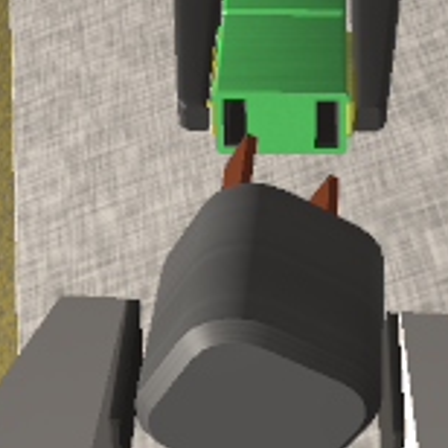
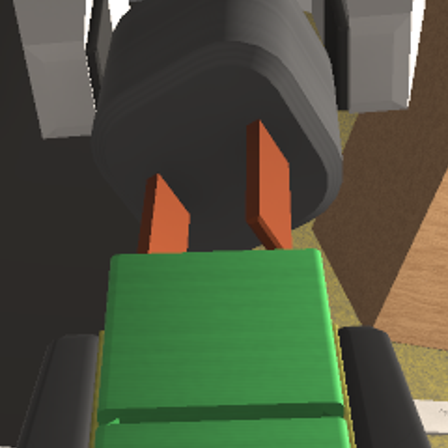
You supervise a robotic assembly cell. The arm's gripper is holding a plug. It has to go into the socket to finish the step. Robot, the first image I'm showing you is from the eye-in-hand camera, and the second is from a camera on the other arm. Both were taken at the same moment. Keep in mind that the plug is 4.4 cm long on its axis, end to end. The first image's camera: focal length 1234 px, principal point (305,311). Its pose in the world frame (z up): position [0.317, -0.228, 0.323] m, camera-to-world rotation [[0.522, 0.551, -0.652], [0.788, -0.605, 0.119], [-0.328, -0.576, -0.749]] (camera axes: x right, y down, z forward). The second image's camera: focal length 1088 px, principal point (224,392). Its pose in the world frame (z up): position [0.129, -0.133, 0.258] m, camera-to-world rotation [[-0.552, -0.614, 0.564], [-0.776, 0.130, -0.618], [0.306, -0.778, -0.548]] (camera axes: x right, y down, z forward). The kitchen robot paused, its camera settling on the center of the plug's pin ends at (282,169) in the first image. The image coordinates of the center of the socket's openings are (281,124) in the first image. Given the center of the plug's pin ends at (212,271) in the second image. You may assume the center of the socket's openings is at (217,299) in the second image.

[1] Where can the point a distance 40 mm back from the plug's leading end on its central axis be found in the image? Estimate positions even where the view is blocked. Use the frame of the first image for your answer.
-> (258,391)
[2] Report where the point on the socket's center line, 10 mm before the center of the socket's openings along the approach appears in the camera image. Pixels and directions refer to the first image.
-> (279,169)
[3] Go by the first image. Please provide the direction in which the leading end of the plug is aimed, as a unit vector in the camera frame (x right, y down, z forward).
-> [0.06, -0.71, 0.71]
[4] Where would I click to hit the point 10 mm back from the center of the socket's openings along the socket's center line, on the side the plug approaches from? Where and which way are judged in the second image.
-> (215,235)
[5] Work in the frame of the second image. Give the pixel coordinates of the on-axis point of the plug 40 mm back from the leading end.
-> (221,75)
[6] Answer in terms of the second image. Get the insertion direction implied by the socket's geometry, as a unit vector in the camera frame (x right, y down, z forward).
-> [0.02, 0.68, -0.73]
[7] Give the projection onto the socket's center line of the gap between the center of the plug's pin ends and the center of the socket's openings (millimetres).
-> 7.2 mm
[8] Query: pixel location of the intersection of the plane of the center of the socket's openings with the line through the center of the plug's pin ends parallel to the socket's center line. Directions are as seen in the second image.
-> (213,318)
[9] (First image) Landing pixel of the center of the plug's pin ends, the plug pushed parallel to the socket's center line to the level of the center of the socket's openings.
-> (283,137)
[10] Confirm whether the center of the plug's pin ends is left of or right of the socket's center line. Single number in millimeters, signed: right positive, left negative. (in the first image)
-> 0.5
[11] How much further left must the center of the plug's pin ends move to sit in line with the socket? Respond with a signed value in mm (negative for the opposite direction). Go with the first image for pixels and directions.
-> 0.5
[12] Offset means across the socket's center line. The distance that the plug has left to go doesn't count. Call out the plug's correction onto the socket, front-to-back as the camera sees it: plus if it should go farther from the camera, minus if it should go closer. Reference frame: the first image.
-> -2.2 mm
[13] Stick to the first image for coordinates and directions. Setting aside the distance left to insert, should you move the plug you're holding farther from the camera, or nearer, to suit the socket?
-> Nearer
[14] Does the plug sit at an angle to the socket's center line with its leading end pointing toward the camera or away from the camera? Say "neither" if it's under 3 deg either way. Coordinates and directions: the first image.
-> neither
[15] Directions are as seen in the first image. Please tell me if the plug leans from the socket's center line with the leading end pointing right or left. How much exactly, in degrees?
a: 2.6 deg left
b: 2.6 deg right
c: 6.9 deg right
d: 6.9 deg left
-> b
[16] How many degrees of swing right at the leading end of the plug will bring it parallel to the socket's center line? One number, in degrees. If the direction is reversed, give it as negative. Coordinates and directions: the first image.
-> -2.6
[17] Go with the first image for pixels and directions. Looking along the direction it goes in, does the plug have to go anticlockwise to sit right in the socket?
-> Yes
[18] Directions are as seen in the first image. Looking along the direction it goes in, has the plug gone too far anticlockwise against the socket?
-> No
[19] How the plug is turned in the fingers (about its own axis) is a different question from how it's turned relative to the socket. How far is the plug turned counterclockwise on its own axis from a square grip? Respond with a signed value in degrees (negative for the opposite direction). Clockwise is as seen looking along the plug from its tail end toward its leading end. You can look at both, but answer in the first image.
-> -27.2
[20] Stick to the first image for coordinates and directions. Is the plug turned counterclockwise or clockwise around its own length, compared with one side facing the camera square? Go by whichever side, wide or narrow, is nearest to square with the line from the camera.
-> clockwise
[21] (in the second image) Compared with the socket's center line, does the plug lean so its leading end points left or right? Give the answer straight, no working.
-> left
